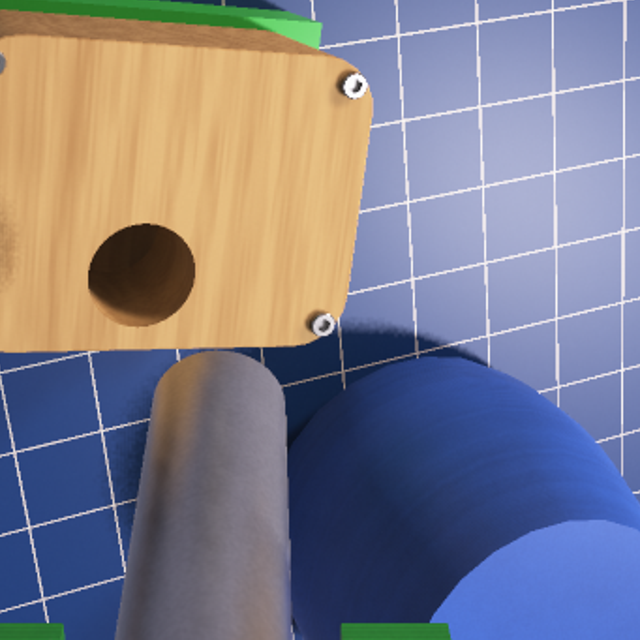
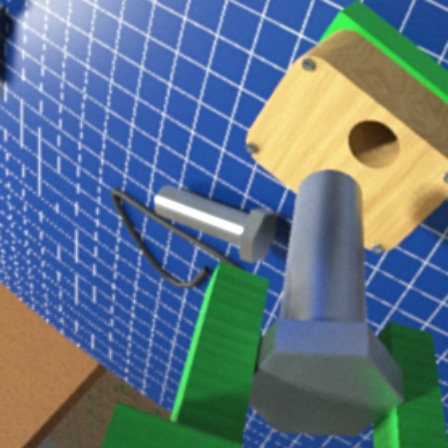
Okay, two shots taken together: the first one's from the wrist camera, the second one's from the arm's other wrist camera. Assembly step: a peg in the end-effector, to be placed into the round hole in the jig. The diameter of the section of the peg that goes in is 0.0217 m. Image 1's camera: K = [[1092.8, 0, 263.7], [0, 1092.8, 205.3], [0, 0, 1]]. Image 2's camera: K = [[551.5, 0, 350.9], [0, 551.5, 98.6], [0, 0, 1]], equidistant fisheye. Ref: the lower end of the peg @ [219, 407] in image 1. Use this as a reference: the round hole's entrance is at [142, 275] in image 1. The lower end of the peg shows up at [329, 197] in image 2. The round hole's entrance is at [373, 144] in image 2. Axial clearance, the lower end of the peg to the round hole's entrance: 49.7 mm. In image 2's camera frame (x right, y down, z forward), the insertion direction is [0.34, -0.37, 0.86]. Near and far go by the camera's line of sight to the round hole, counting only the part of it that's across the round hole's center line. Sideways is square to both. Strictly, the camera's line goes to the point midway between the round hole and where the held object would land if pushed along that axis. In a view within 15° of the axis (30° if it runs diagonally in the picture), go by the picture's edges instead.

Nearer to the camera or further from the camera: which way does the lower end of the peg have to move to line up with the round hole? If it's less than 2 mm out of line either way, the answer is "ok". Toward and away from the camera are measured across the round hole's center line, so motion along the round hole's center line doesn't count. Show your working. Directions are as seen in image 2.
Image 2: tip at [329, 197], round hole at [373, 144]
Image 1: tip at [219, 407], round hole at [142, 275]
Let g be the gap along the axis, d the offset away from image 2's camera, and s the offset to the right in image 2
s ≈ -2.1 mm
In image 2 it looks 22.2 mm out along the axis: 0.54 g + 0.84 d + 0.01 s = 22.2
In image 1 it looks 24.8 mm out along the axis: 0.39 g - 0.8 d - 0.46 s = 24.8
Solving: g = 49.8 mm, d = -5.5 mm
So: further
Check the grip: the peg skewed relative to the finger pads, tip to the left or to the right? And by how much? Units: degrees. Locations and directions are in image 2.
0°
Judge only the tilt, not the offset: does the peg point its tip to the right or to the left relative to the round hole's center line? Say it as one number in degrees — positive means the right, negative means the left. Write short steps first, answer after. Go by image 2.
Tip at [329, 197]
50 mm back along its center line: [323, 308]
If it were straight, that would be at [258, 295]
The difference has a component of 59.4 px to the right
At about 3.91 px/mm, that's 59.4 / 3.91 = 15.2 mm
Its tail end leans asin(15.2 / 50) = 18° that way, so its tip points to the left
So: -18
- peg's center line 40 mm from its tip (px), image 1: [207, 586]
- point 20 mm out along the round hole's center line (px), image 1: [165, 311]
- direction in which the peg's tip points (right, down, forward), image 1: [0.00, -0.42, 0.91]
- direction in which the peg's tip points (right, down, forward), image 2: [0.00, -0.42, 0.91]
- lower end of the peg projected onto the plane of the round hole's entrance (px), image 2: [375, 132]
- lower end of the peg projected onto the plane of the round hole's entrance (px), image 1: [152, 299]
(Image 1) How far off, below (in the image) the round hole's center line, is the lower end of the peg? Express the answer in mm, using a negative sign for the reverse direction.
5.4
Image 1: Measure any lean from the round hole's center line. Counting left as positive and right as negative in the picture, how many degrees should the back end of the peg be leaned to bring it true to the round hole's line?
-18°
